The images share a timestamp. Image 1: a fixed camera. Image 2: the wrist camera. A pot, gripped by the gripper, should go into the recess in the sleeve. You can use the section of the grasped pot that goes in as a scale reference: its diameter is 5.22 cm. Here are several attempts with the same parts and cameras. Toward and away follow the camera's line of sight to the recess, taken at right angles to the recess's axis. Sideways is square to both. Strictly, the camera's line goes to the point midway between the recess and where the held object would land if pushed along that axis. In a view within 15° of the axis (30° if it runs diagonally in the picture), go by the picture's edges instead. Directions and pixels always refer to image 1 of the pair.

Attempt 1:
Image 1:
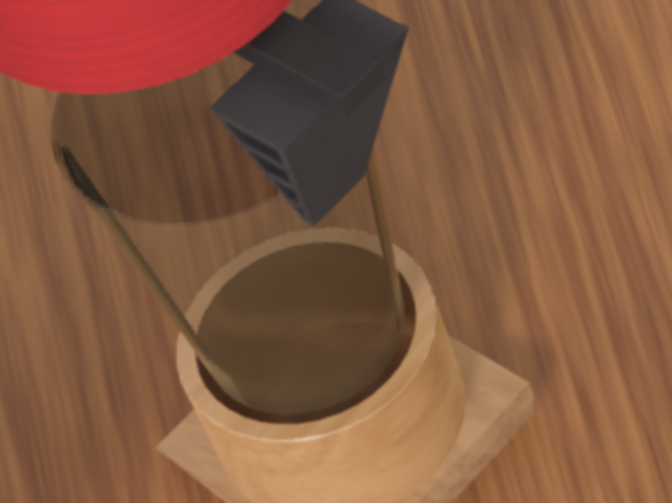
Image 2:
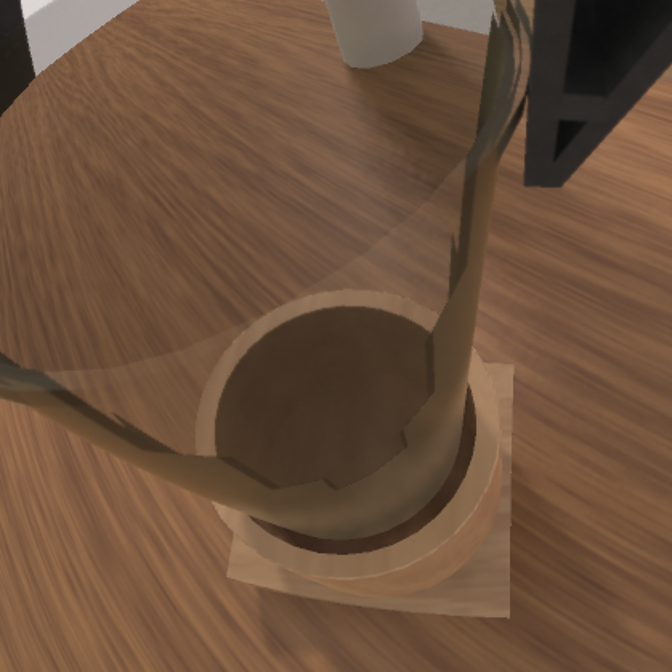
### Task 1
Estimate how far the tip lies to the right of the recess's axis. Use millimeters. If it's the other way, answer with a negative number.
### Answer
0.0
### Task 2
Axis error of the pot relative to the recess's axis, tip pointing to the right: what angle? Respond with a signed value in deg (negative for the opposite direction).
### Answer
0
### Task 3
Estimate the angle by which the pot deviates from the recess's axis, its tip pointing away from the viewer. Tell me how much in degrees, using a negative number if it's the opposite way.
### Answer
0
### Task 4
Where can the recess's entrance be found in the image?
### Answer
(305, 331)
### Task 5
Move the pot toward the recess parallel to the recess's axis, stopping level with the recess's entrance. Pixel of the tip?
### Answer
(305, 331)

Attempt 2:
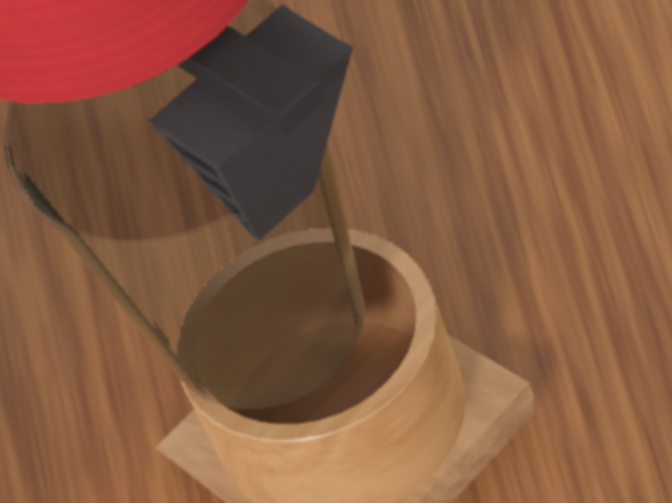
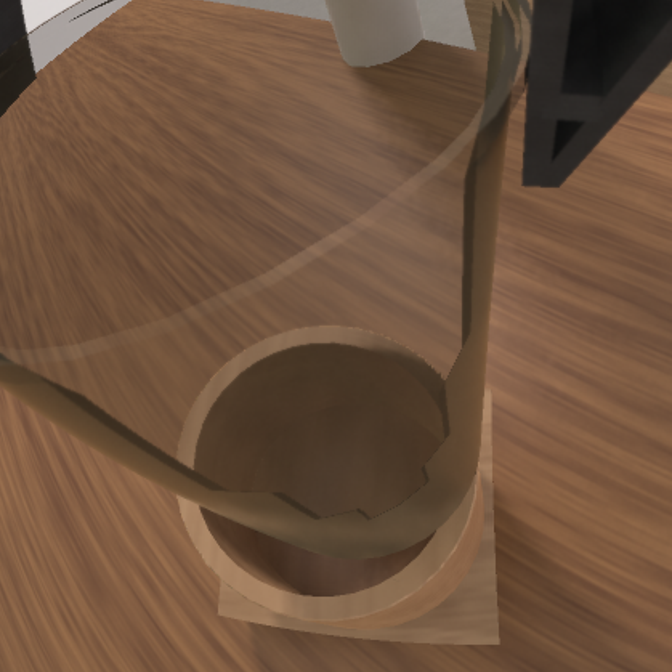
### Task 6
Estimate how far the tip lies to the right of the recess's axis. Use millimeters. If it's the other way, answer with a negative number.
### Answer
-8.5
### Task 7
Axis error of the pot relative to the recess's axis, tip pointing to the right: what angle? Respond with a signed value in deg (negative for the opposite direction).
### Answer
1
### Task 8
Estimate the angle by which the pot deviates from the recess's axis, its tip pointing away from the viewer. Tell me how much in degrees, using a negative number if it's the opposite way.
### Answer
4
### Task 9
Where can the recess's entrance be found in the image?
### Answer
(305, 331)
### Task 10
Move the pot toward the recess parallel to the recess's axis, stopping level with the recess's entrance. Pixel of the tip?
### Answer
(268, 329)

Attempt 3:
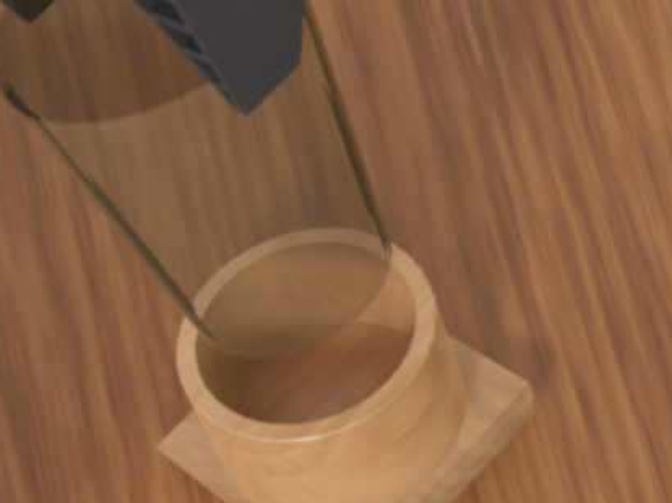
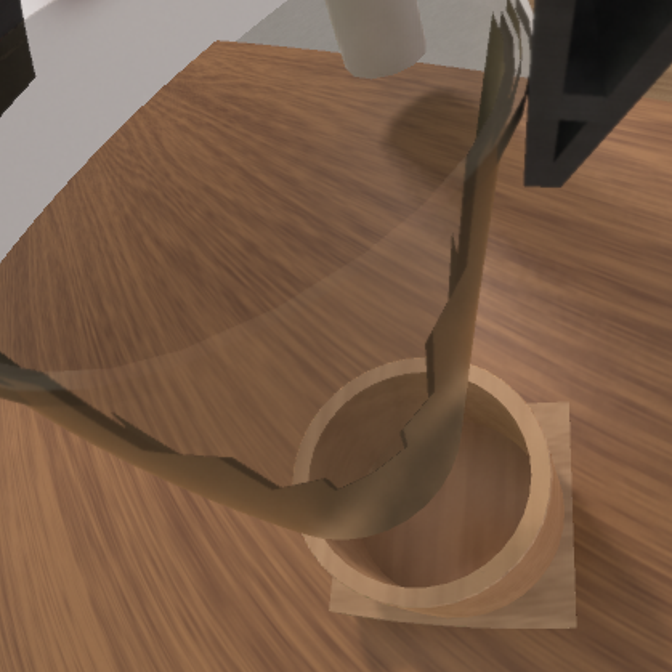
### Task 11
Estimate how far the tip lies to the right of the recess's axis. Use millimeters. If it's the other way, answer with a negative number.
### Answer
2.0
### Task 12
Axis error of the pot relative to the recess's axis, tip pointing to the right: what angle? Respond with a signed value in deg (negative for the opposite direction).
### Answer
5
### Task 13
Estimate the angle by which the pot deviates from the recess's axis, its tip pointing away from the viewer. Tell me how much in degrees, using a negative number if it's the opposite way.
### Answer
-8
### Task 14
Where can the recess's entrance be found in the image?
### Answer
(305, 331)
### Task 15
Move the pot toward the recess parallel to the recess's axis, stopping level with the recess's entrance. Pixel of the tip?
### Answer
(321, 349)

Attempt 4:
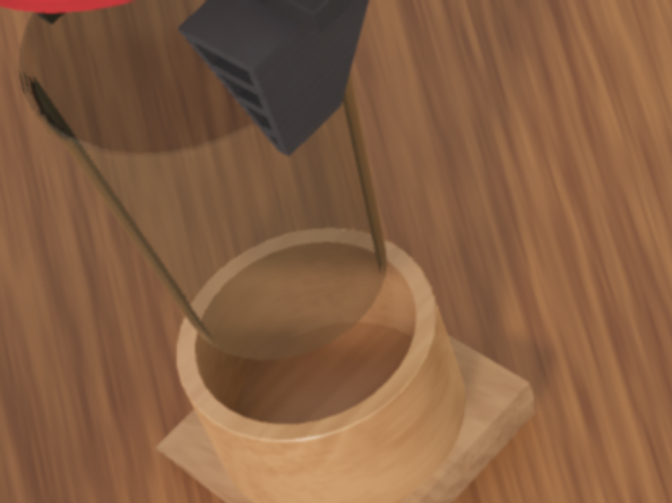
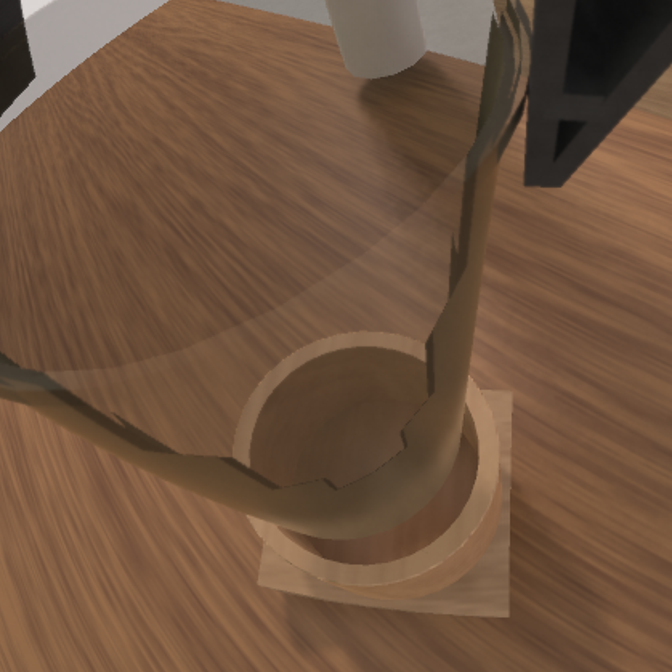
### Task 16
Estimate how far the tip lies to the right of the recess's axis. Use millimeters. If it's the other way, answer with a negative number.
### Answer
0.8
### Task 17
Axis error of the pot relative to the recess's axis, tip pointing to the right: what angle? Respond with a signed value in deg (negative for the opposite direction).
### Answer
0
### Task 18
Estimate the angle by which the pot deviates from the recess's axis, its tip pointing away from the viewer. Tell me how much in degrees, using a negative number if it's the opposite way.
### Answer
0
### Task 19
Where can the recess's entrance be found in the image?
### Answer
(305, 331)
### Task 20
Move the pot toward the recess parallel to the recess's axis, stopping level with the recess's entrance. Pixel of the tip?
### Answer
(306, 327)

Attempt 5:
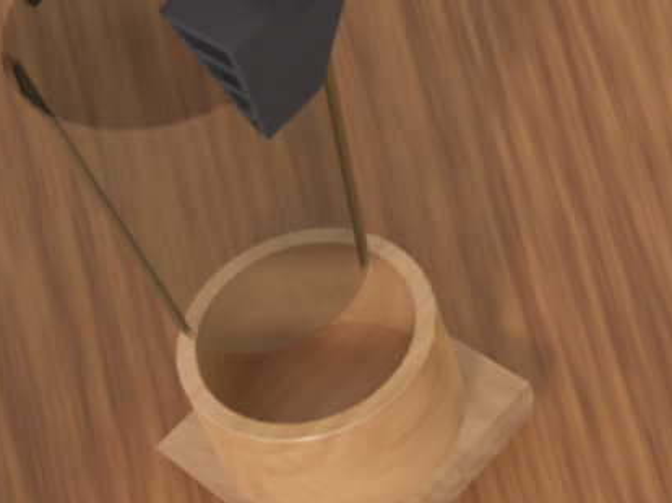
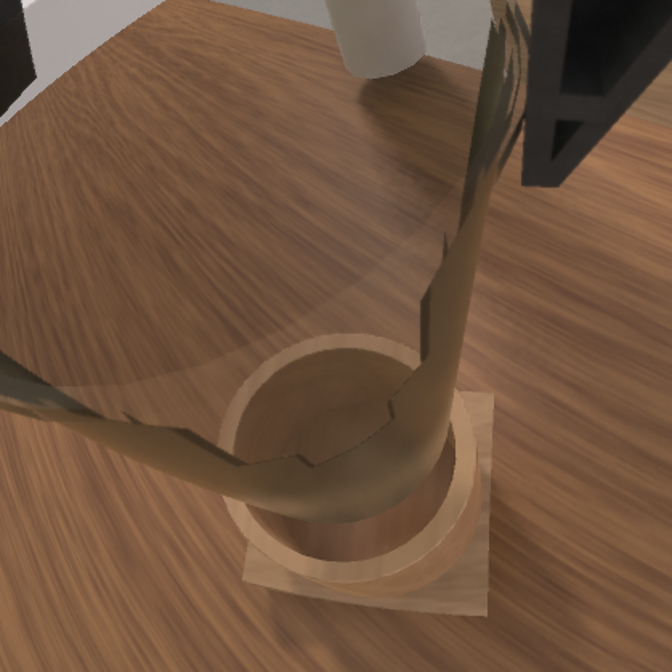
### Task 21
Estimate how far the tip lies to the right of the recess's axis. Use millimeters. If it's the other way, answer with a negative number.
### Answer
-3.1
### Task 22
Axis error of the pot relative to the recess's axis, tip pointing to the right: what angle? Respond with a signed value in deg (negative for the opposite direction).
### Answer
-1
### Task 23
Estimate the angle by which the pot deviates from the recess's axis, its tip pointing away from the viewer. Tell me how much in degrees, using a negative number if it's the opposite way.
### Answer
-3
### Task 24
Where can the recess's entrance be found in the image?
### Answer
(305, 331)
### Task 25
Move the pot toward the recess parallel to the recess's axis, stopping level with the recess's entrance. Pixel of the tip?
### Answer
(291, 330)
